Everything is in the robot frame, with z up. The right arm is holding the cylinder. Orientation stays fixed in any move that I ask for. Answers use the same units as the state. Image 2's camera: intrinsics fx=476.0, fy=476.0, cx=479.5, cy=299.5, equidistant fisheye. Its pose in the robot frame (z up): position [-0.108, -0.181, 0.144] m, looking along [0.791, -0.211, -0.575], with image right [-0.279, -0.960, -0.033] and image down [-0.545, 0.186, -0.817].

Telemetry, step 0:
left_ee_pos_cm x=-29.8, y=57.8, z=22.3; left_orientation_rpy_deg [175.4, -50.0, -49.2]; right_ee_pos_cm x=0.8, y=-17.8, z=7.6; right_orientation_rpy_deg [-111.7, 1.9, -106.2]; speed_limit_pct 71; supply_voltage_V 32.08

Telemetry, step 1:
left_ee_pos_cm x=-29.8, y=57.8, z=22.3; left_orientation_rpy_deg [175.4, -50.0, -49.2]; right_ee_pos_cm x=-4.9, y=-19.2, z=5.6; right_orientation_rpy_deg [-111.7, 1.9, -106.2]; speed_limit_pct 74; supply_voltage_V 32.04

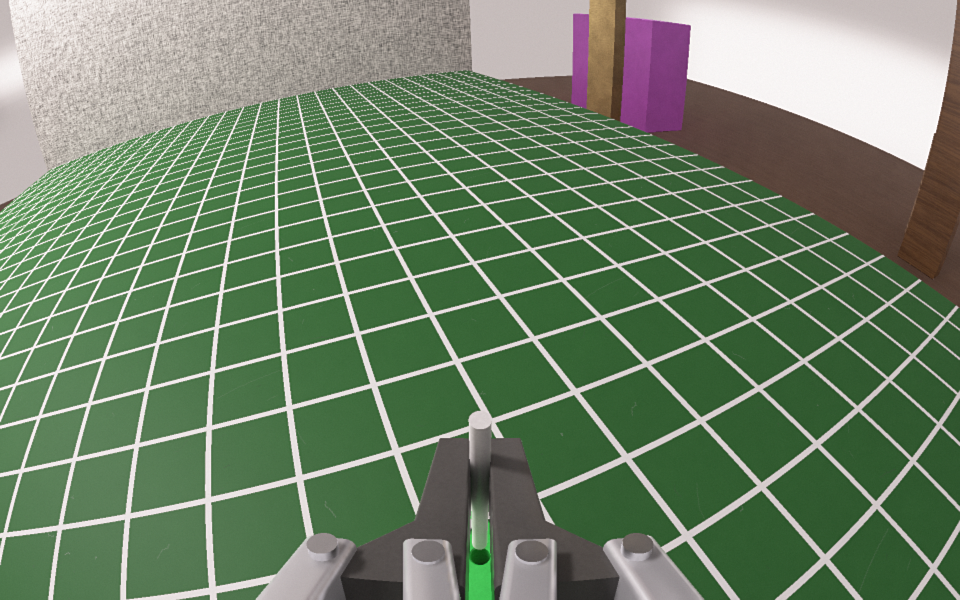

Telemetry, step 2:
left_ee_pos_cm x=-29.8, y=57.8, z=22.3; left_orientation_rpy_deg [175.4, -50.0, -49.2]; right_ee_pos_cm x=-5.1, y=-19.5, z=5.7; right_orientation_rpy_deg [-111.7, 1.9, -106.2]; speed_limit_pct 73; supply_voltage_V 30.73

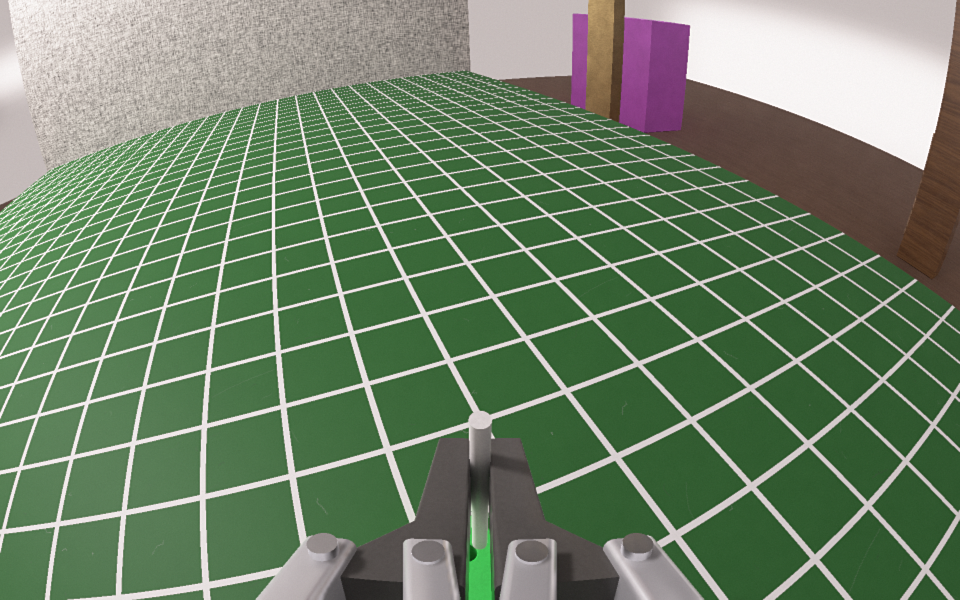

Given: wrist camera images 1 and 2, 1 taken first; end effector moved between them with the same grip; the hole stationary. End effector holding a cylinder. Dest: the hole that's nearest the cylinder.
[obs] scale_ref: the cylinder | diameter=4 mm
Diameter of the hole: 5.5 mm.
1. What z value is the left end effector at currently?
22.3
